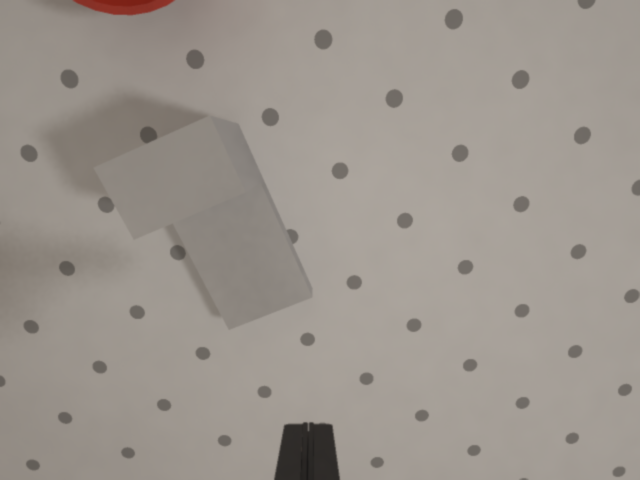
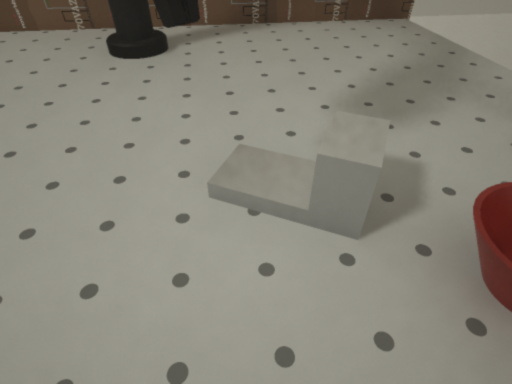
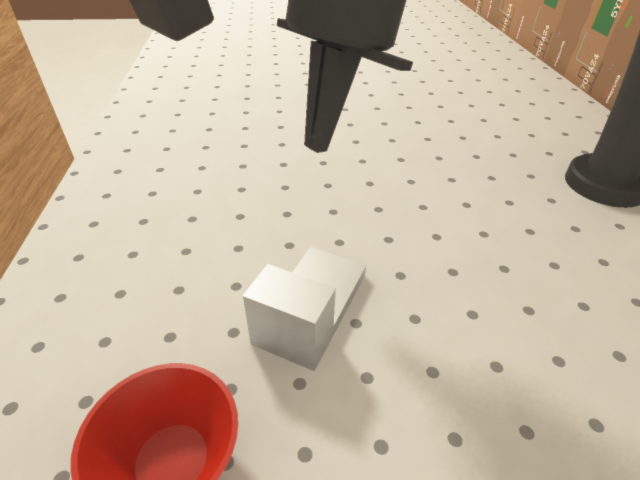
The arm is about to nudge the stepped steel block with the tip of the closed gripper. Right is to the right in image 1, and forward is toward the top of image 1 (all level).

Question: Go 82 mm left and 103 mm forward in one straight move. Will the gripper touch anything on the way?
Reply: No
